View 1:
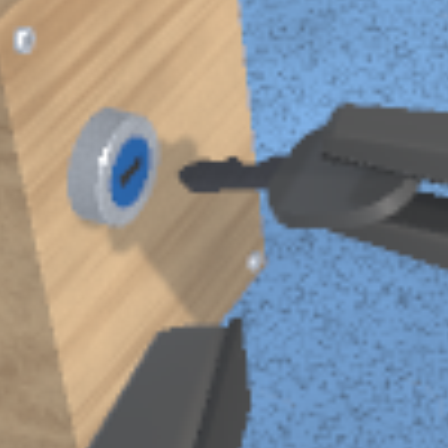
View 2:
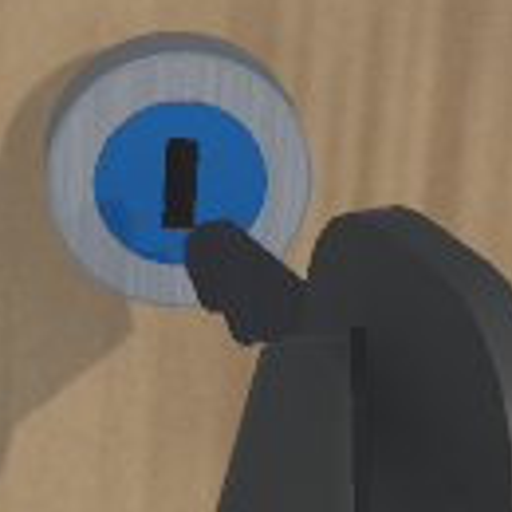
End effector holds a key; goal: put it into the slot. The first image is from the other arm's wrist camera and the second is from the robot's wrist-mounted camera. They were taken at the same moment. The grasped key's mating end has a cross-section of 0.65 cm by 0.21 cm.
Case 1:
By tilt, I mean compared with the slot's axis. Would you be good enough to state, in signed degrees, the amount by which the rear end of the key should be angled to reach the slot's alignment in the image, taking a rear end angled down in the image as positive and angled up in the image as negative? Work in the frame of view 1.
+13°
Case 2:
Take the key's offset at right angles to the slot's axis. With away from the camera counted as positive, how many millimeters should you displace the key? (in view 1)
-0.9 mm
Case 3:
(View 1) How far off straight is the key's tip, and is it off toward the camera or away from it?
12°, away from the camera
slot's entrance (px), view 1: (130, 171)
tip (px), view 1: (182, 175)
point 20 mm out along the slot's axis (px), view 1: (236, 199)
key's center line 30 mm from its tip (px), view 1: (334, 170)
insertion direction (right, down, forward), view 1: [-0.94, -0.25, 0.25]
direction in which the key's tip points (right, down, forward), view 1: [-0.90, 0.00, 0.43]
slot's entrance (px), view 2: (180, 183)
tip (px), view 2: (198, 249)
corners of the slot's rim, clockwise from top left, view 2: (166, 137), (199, 139), (194, 228), (161, 227)
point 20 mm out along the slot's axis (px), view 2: (206, 282)
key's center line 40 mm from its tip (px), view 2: (478, 499)
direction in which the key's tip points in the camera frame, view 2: [-0.43, -0.36, 0.83]
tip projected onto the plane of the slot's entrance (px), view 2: (186, 207)
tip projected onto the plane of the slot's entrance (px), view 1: (135, 163)
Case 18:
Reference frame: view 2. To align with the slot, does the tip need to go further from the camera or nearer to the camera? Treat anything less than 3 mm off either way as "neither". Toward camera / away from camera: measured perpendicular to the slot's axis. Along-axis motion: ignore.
neither
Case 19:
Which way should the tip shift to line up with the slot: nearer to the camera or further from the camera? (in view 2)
nearer
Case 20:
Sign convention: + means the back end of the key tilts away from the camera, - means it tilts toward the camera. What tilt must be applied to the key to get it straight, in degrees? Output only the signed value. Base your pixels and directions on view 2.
-6
